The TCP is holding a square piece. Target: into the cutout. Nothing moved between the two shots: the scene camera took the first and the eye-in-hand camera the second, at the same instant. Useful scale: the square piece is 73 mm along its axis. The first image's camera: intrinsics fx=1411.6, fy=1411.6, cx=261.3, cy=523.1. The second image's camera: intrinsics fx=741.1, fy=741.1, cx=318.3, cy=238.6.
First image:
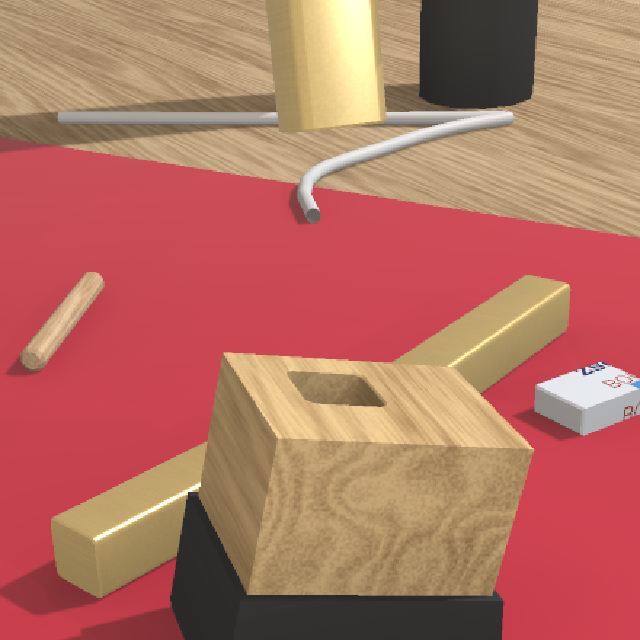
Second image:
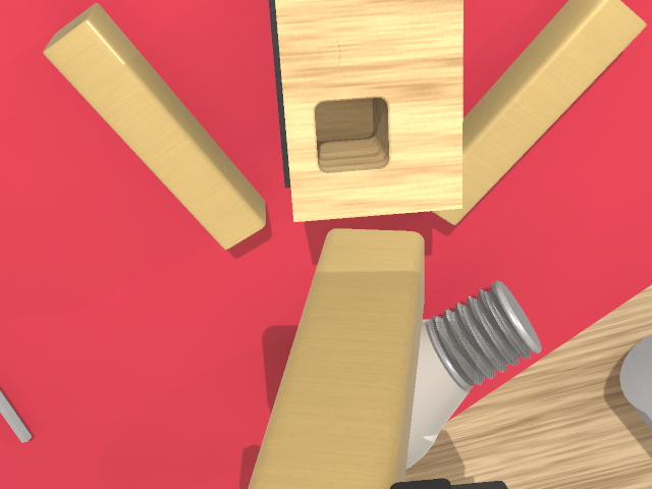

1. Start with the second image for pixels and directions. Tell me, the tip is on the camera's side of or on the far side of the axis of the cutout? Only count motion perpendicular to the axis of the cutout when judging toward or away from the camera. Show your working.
The second image: tip at (376, 268), cutout at (352, 136)
The first image: tip at (332, 127), cutout at (335, 387)
Let g be the gap along the axis, d the offset away from the second image's camera, and s the offset to the right in the second image
s ≈ -4.0 mm
In the second image it looks 20.7 mm out along the axis: 0.26 g + 0.97 d + 0.05 s = 20.7
In the first image it looks 42.7 mm out along the axis: 0.93 g - 0.22 d - 0.28 s = 42.7
Solving: g = 46.8 mm, d = 9.0 mm
Answer: far side
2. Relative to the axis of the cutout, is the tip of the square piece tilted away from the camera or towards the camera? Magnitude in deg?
8 degrees towards
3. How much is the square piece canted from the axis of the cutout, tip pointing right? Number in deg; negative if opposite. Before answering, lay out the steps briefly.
Tip at (376, 268)
30 mm back along its center line: (347, 409)
If it were straight, that would be at (407, 367)
The difference has a component of 72.4 px left
At about 8.01 px/mm, that's 72.4 / 8.01 = 9.0 mm
Its tail end leans asin(9.0 / 30) = 17° that way, so its tip points right
Answer: 17
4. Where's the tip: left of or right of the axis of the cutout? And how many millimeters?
4.0 mm left
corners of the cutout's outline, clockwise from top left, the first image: (284, 368), (360, 373), (388, 406), (308, 402)
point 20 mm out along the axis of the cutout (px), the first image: (357, 285)
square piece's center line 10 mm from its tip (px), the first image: (326, 66)
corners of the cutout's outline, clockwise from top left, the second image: (313, 103), (387, 97), (390, 168), (318, 174)
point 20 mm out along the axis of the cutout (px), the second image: (363, 161)
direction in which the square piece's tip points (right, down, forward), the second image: [0.18, -0.57, 0.80]
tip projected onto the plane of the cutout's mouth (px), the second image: (349, 181)
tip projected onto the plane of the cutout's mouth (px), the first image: (283, 381)
